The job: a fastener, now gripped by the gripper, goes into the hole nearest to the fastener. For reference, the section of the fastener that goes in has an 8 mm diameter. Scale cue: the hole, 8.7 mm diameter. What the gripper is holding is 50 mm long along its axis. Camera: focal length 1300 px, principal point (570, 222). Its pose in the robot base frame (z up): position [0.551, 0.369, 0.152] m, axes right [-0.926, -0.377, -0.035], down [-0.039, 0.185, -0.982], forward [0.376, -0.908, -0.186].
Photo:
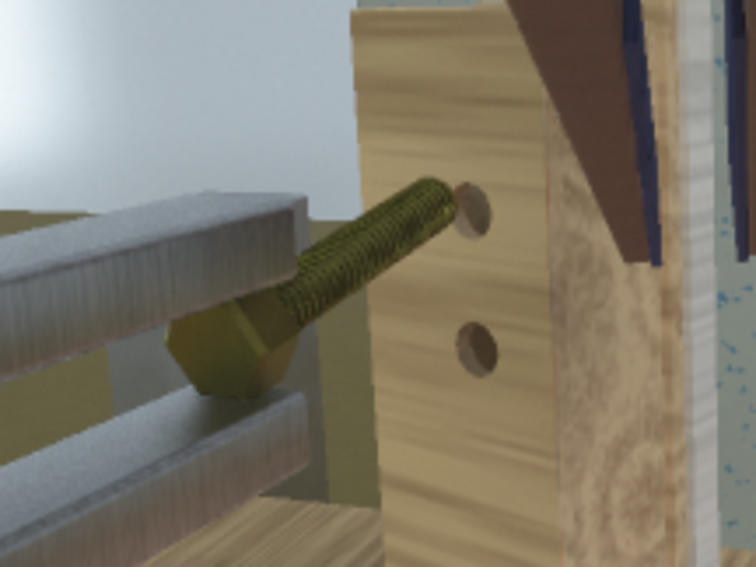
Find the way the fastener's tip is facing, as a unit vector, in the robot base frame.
[-0.03, -0.99, 0.16]
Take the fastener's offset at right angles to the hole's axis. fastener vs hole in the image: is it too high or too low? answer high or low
high
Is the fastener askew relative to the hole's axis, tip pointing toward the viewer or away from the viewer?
Away
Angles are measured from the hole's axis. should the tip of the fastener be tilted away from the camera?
no
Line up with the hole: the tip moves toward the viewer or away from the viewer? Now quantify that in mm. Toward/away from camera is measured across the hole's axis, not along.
4 mm away
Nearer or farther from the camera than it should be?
nearer
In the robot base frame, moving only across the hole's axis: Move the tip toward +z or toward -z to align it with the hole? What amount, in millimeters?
3 mm -z
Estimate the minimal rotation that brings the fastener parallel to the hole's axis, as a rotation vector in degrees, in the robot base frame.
[9, -3, -14]
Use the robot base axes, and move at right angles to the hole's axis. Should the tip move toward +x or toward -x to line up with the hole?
+x
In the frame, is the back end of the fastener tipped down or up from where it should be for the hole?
down
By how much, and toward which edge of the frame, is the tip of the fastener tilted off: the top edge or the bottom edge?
12° toward the top edge
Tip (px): (434, 202)
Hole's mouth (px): (469, 211)
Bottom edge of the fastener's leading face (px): (443, 227)
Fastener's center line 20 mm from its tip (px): (358, 252)
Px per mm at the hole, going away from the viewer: 4.8
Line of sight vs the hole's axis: 44°
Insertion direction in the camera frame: [0.62, -0.17, 0.77]
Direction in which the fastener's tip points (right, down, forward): [0.40, -0.33, 0.86]
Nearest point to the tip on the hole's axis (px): (417, 223)
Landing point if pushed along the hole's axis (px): (486, 190)
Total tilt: 17°
